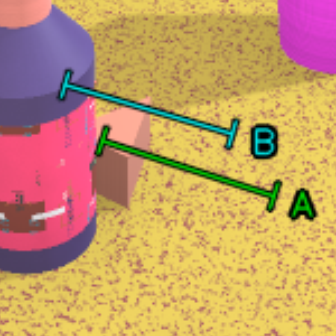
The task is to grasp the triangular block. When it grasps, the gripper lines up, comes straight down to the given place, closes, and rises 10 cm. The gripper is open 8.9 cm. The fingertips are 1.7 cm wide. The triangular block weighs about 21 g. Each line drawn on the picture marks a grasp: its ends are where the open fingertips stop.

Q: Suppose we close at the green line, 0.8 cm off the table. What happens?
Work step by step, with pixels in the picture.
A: Open fingertips: (102, 140) and (273, 196)
Way in: clear.
The fingers overlap it by 2.4 cm from their tips.
Width at the pads: 1.6 cm
Once gripped, the pads press on it about 20° from head-on.
Weight: about 21 g
Center of mass: (116, 152), 1.3 cm horizontally from the middle of where it's gripped
The pads can hold that.
Answer: It's held firmly, and lifts cleanly.
